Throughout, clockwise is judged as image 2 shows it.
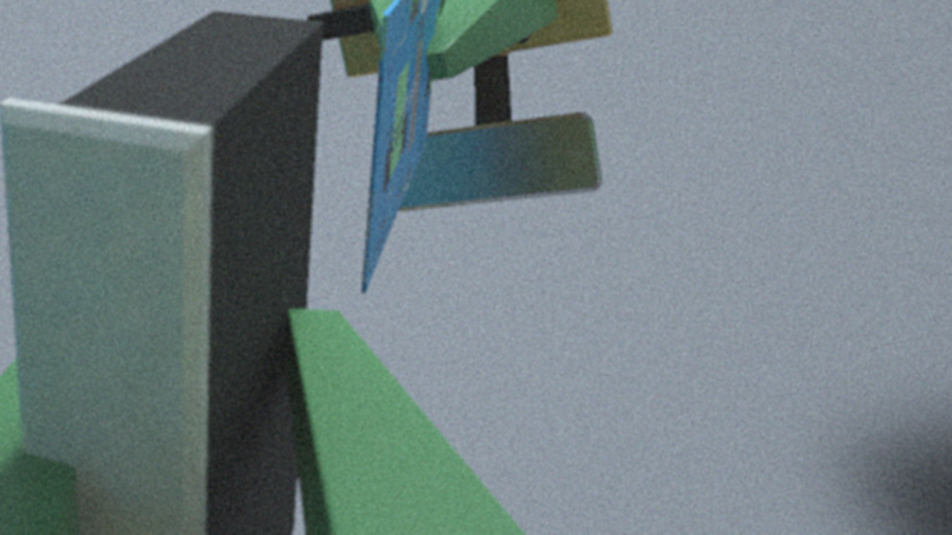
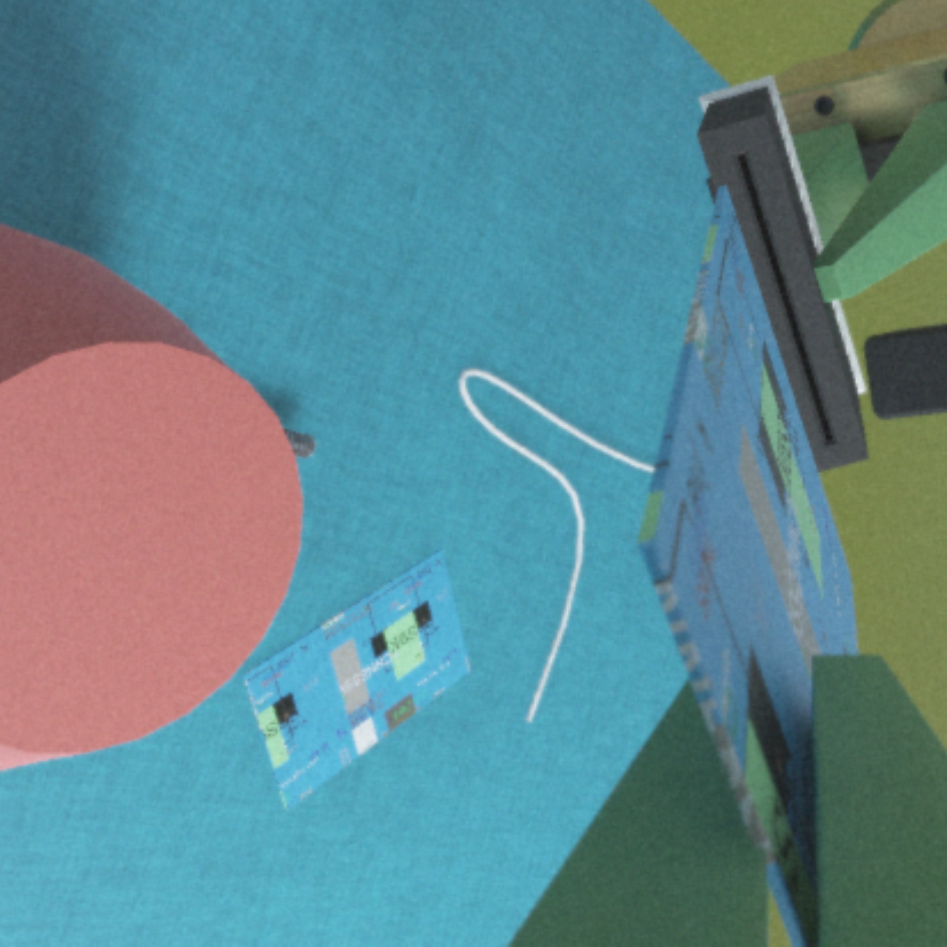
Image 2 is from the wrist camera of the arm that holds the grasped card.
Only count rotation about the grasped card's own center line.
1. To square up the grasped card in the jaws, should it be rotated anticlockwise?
no
